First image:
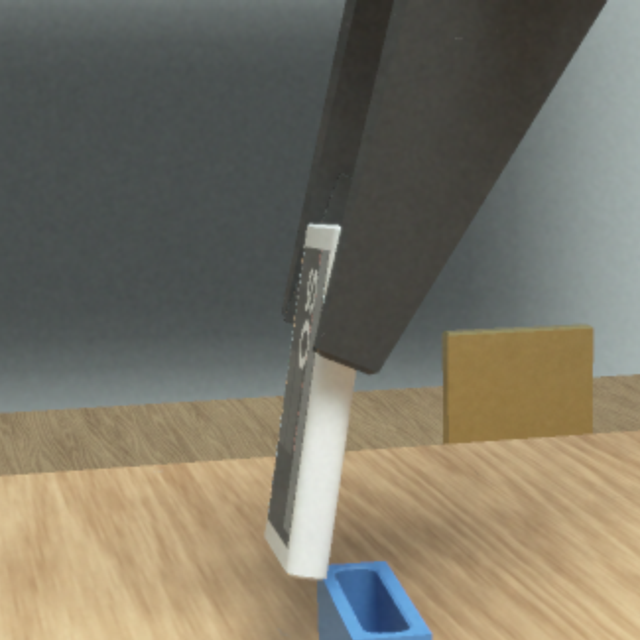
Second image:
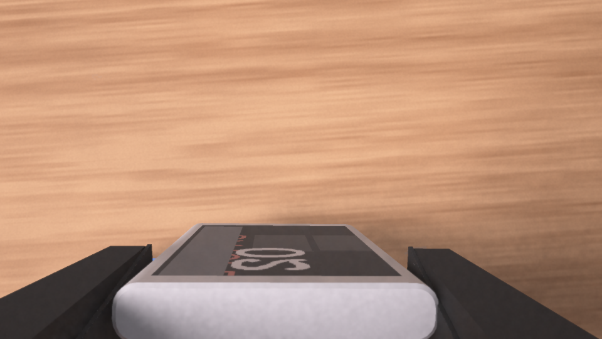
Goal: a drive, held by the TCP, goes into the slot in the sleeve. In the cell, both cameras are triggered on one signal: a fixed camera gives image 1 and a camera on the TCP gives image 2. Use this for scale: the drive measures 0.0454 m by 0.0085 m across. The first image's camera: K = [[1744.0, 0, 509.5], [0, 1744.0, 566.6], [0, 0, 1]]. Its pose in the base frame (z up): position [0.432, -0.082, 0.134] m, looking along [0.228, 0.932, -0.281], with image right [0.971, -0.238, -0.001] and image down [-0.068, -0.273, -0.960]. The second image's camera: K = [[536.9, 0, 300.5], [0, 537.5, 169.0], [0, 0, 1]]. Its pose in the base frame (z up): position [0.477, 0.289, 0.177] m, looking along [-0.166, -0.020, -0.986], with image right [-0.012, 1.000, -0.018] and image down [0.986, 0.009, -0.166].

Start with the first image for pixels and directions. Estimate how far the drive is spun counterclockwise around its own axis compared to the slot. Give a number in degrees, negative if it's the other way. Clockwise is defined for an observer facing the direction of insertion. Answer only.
0
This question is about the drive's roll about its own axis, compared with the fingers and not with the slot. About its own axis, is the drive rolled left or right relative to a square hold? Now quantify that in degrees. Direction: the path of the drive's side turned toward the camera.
0 degrees
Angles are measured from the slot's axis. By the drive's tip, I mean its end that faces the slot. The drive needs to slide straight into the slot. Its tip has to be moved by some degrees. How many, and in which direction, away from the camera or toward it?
6 degrees, away from the camera.
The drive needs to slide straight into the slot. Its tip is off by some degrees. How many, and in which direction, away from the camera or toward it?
6 degrees, toward the camera.
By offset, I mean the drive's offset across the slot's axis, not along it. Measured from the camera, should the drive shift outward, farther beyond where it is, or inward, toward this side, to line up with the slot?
Inward
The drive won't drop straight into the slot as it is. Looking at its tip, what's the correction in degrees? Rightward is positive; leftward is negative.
+10°
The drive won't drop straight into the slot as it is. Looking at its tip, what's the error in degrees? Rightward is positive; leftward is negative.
-10°
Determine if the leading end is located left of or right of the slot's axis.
left
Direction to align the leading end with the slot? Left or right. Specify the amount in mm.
right, 15.8 mm
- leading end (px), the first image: (293, 558)
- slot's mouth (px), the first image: (370, 597)
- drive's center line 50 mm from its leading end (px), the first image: (326, 326)
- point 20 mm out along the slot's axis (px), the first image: (368, 503)
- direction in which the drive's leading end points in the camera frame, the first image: [-0.16, 0.97, 0.16]
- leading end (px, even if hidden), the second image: (274, 239)
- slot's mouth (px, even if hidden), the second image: (199, 287)
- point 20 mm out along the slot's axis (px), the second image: (181, 291)
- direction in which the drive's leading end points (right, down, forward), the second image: [-0.06, -0.02, 1.00]
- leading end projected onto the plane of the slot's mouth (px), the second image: (275, 239)
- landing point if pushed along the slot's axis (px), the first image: (294, 574)
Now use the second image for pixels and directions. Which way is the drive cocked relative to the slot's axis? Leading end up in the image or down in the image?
up
